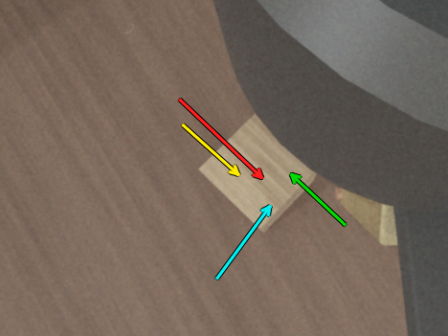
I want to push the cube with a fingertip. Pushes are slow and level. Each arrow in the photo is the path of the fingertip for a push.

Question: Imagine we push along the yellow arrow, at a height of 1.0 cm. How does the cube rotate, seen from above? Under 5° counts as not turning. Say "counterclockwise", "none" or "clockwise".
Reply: counterclockwise
